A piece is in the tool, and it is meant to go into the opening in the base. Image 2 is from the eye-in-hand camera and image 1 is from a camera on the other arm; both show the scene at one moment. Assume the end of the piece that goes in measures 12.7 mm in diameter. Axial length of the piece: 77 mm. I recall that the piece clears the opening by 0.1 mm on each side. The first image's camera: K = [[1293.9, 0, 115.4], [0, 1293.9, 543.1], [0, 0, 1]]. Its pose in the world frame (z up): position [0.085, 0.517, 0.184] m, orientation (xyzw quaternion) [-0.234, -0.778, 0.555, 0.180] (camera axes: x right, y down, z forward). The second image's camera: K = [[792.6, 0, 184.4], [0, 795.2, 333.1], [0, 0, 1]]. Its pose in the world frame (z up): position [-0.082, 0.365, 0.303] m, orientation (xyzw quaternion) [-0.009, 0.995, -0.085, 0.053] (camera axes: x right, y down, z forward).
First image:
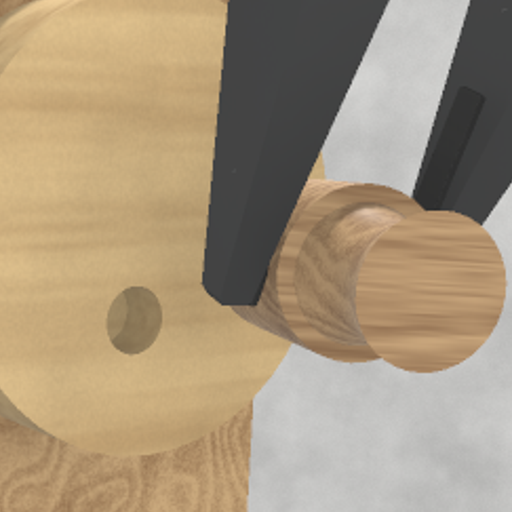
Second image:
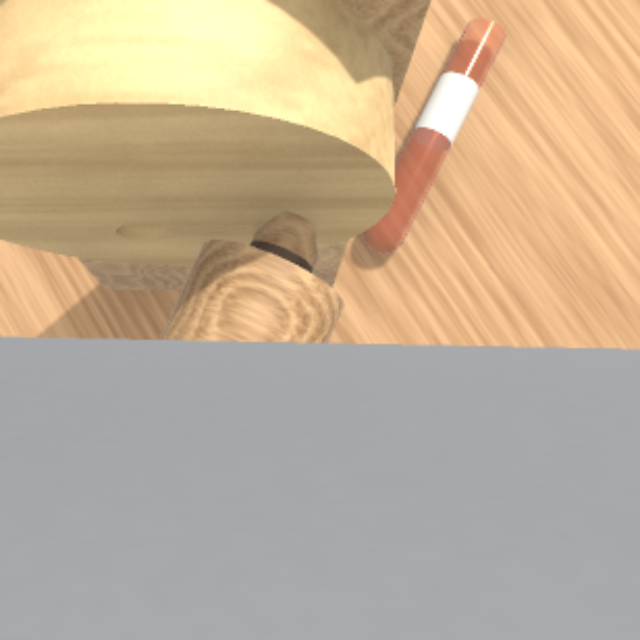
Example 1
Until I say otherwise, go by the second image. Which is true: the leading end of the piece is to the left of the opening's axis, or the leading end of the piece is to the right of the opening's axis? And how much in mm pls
right, 30 mm
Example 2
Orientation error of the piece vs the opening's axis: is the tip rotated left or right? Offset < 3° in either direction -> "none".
right
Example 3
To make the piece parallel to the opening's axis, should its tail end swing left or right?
right
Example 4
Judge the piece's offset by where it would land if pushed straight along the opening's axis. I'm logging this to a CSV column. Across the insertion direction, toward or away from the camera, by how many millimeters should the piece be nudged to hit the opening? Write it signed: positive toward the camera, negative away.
-14
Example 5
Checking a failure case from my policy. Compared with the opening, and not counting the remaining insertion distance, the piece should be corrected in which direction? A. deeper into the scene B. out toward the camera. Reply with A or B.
A
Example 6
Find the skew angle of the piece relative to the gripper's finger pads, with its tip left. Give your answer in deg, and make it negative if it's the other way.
-23
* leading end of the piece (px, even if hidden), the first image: (267, 250)
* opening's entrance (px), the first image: (134, 320)
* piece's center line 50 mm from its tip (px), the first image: (360, 274)
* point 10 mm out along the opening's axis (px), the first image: (166, 328)
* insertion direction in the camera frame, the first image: [-0.56, -0.27, 0.78]
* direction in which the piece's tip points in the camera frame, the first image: [-0.19, -0.29, 0.94]
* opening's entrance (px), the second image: (147, 232)
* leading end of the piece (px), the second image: (297, 221)
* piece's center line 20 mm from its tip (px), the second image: (254, 317)
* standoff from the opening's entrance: 2 mm
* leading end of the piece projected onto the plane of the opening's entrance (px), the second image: (297, 213)
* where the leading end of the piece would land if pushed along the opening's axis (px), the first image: (261, 250)
